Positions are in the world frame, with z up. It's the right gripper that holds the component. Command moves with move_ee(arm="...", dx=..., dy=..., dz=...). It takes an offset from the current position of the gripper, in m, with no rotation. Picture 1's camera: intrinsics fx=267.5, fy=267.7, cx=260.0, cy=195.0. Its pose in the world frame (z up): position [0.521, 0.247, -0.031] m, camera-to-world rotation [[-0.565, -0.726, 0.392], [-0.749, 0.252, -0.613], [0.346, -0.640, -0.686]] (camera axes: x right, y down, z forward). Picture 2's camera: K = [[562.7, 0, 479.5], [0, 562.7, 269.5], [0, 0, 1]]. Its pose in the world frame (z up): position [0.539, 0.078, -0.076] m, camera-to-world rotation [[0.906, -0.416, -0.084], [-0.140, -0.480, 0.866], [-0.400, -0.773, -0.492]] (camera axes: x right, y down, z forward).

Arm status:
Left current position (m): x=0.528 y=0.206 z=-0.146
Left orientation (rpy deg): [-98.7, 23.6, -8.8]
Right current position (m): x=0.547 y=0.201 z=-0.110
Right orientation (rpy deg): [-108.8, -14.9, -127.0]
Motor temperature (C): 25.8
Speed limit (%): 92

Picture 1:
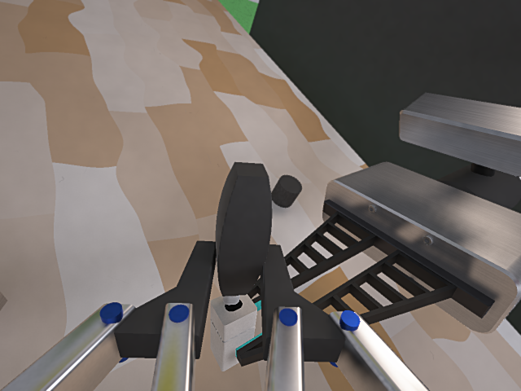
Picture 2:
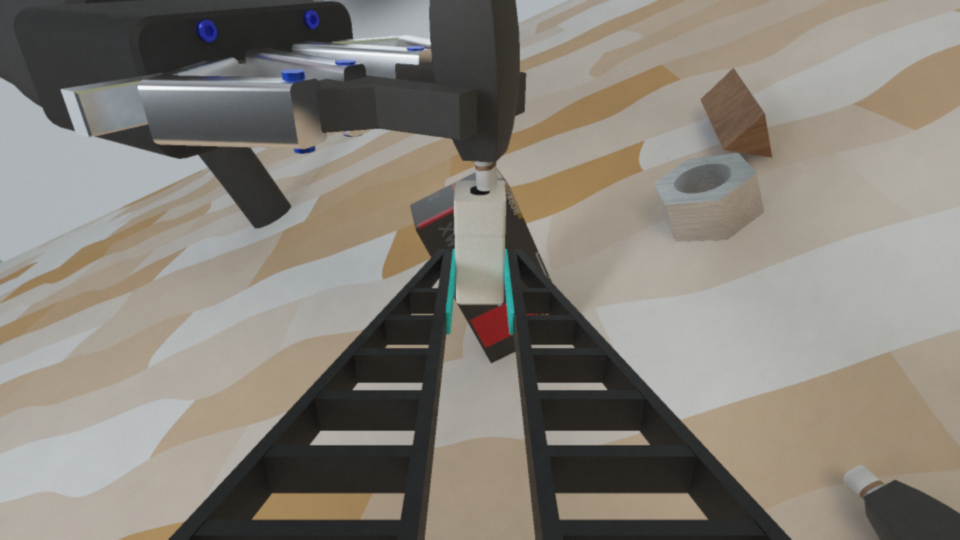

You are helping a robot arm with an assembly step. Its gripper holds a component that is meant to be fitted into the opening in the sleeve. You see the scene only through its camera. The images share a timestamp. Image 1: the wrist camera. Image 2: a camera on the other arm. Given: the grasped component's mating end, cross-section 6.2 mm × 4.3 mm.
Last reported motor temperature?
25.8 C
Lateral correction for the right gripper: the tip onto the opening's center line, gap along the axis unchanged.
move_ee(arm="right", dx=-0.002, dy=0.000, dz=0.001)
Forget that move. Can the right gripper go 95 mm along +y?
move_ee(arm="right", dx=0.000, dy=0.095, dz=0.000)
